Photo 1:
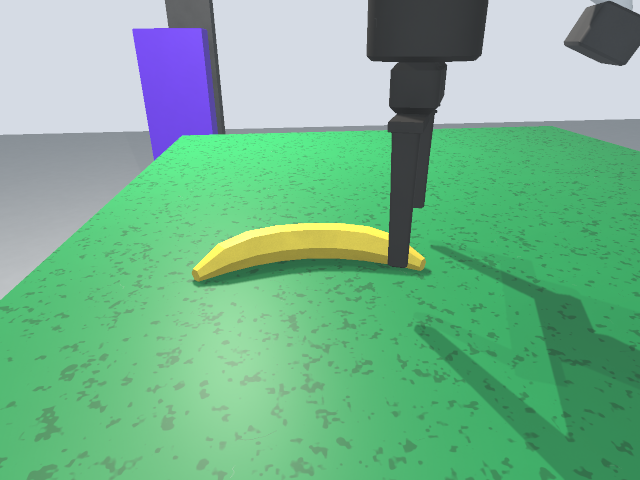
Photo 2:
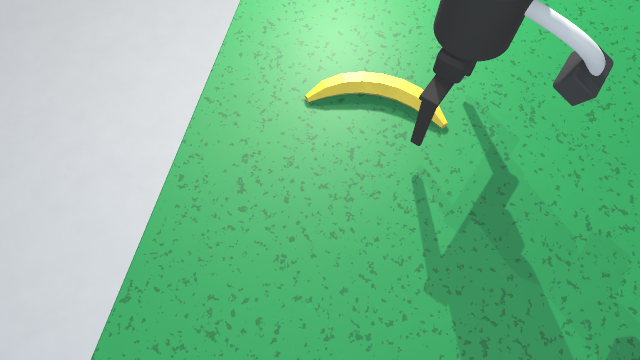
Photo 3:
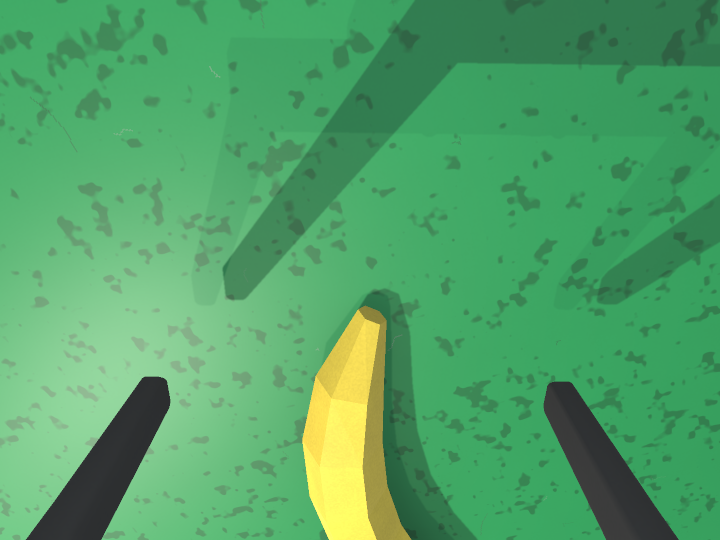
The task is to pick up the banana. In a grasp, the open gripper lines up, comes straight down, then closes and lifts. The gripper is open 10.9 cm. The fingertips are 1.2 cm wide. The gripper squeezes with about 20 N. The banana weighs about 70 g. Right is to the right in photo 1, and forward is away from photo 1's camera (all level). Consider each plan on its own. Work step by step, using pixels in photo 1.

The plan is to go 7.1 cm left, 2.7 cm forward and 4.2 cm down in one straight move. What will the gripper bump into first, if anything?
Path of the gripper's tip: (408, 231) to (315, 265)
Height above the table: 2.8 cm to -1.4 cm
After 5.8 cm, a finger hits the table at (330, 289).
Answer: The table

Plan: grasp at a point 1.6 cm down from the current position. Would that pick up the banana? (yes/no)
Open fingertips: (396, 285) and (414, 225)
Their height above the table: 1.2 cm
Way in: clear.
The fingers overlap it by 0.7 cm from their tips.
They meet a corner or a slope.
That's too steep for friction to hold.
Answer: no
